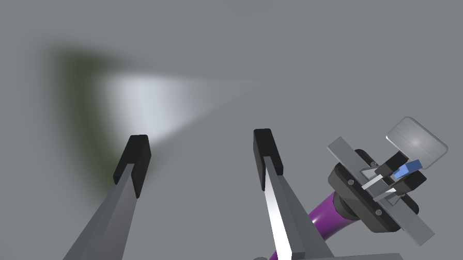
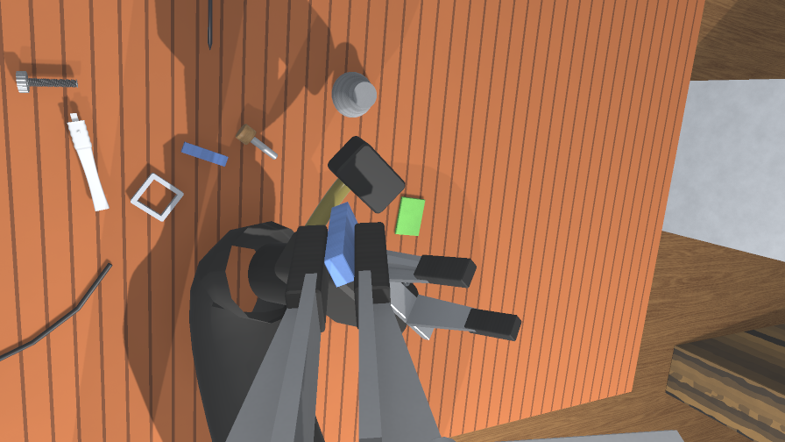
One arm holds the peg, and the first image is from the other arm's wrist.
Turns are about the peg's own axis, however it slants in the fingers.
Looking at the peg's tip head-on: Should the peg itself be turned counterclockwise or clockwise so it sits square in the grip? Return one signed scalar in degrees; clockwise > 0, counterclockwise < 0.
-20

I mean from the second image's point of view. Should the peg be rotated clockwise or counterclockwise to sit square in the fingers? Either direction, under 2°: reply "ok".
clockwise

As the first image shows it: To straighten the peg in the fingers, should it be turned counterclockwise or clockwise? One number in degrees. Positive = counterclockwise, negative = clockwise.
+20
